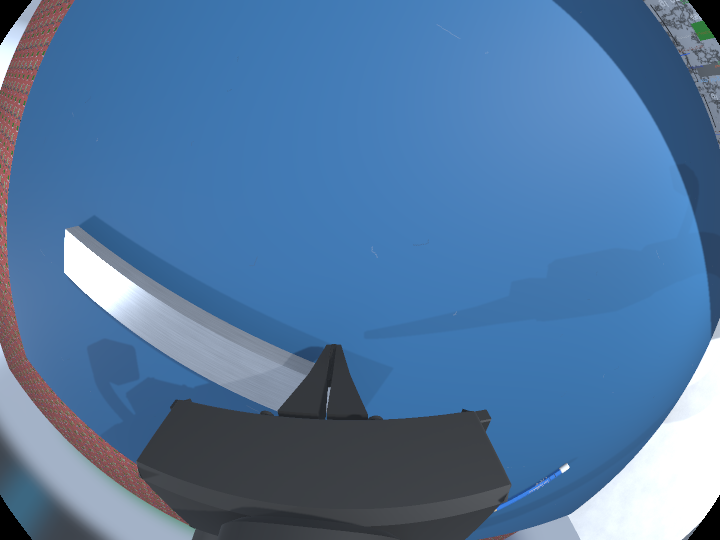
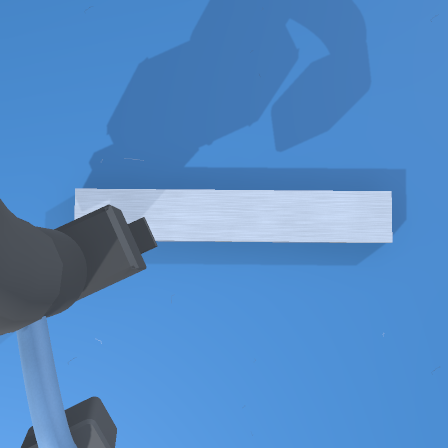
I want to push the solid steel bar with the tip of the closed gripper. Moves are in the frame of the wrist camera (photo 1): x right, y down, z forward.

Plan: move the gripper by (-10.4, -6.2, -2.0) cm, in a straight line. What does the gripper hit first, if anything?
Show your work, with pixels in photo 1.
Path of the gripper's tip: (334, 347) to (155, 236)
Height above the table: 0.9 cm to 0.9 cm
Nothing is in the way.
Answer: Nothing

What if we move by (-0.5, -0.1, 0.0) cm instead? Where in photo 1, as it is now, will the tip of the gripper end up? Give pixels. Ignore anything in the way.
(325, 345)
